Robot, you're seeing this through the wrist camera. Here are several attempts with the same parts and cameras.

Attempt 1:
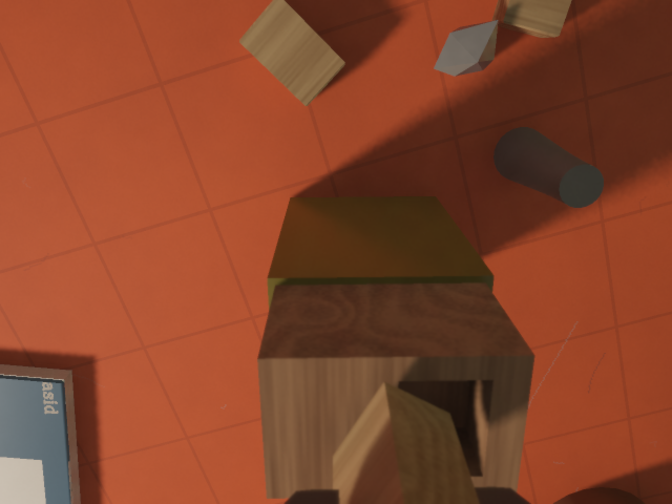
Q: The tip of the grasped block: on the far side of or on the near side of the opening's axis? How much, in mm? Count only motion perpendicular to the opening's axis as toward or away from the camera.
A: near side, 4.5 mm

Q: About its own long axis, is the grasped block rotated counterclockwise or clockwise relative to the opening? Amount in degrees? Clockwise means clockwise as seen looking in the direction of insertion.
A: clockwise, 30 degrees

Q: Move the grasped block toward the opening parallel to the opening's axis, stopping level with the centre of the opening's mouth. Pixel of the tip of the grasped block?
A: (388, 422)

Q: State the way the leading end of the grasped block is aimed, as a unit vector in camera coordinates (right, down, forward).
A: [-0.01, -0.34, 0.94]

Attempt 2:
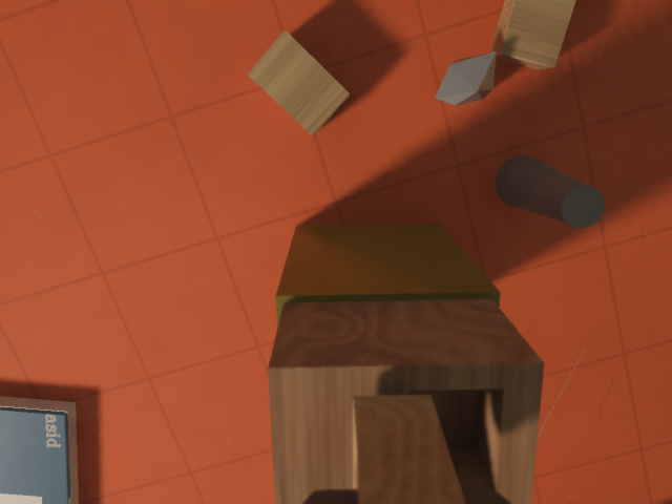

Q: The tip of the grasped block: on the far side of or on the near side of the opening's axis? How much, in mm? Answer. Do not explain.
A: near side, 5.7 mm

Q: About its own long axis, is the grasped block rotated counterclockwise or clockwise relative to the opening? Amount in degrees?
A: 0 degrees

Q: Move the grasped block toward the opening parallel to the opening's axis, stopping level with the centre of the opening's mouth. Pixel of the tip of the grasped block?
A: (389, 432)

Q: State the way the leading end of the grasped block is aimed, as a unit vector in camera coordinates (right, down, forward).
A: [-0.01, -0.29, 0.96]

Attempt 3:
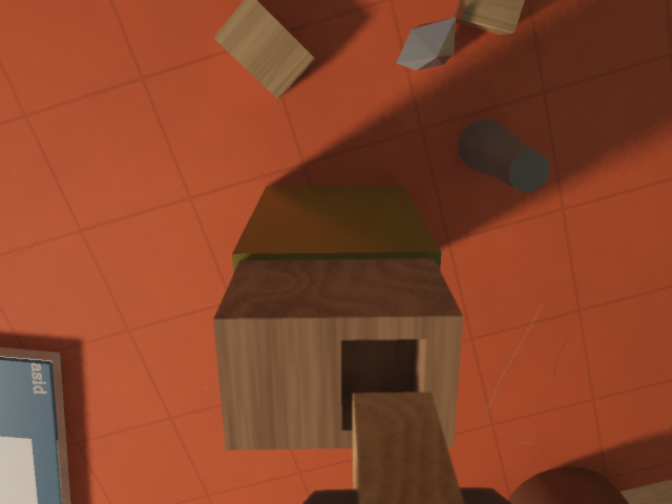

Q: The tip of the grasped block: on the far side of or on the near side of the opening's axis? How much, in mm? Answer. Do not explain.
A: 0.0 mm

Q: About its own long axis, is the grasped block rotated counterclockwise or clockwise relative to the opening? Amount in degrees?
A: 0 degrees

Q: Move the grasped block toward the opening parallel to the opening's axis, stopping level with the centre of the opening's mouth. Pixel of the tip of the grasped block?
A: (382, 386)

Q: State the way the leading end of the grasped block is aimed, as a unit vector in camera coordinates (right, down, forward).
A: [-0.01, -0.34, 0.94]

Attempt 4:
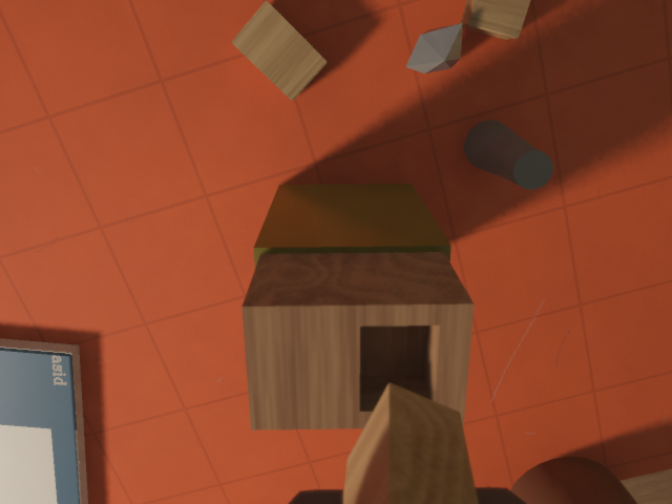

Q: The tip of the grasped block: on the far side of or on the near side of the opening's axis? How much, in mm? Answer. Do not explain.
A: near side, 1.8 mm

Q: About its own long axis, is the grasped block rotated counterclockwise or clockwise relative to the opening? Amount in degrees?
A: clockwise, 24 degrees

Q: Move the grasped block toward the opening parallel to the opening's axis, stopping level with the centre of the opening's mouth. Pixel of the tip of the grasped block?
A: (389, 365)

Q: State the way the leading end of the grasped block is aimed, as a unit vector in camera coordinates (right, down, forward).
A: [0.09, -0.34, 0.94]

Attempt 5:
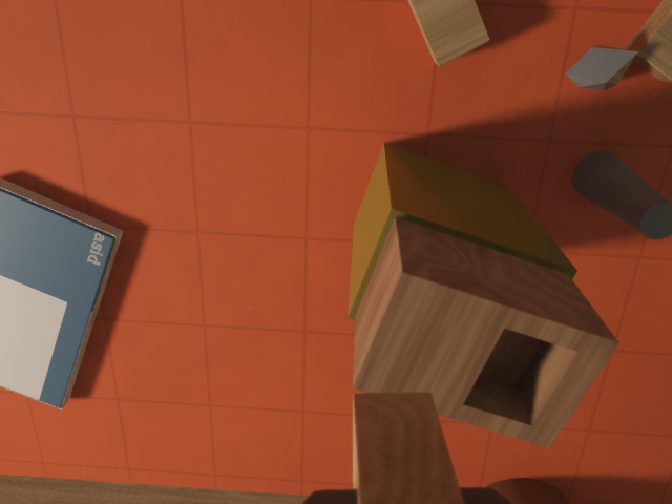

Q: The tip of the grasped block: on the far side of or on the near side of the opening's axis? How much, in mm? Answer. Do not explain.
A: near side, 13.6 mm

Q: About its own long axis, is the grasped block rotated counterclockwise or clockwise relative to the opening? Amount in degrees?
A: counterclockwise, 19 degrees

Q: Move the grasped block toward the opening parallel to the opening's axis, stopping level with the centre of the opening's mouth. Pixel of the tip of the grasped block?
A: (386, 356)

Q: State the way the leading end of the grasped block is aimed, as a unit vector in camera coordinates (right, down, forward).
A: [-0.01, -0.34, 0.94]

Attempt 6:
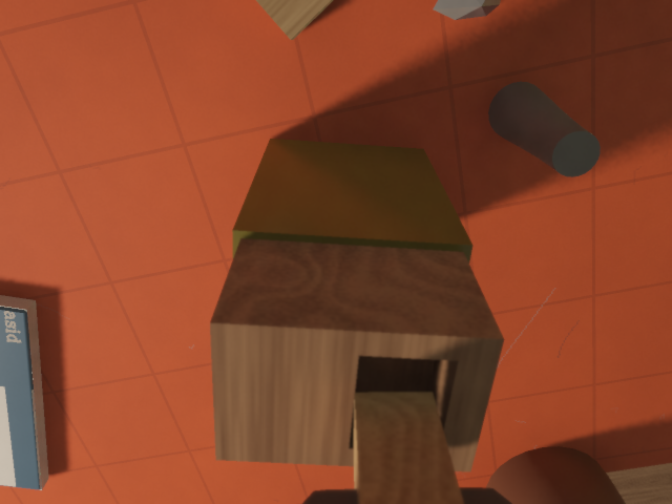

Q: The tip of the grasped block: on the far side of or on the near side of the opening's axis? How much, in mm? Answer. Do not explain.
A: far side, 4.5 mm

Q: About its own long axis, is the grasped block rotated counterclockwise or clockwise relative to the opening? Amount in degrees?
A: counterclockwise, 4 degrees

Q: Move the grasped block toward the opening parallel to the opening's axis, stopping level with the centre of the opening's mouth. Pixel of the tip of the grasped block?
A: (390, 425)

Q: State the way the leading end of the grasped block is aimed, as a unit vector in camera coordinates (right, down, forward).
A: [0.00, -0.34, 0.94]

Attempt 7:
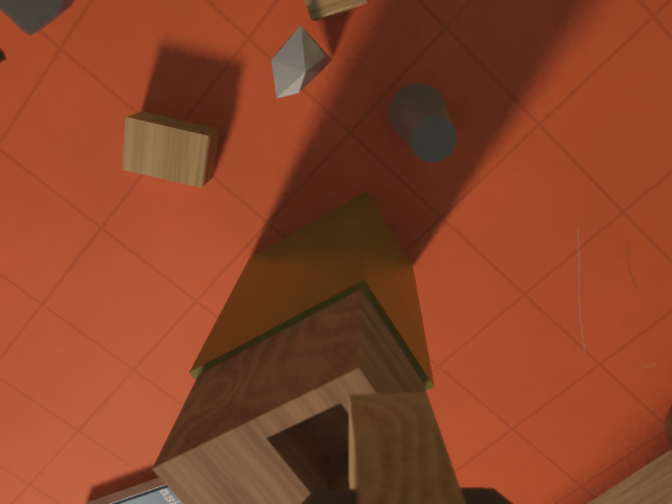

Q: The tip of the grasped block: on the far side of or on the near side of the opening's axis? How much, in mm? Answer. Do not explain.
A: near side, 11.8 mm

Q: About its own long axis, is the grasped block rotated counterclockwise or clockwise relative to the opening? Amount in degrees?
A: clockwise, 31 degrees

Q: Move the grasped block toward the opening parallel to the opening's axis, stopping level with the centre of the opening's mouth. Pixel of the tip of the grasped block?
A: (385, 417)

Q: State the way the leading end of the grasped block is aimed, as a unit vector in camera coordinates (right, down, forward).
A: [-0.05, -0.32, 0.94]
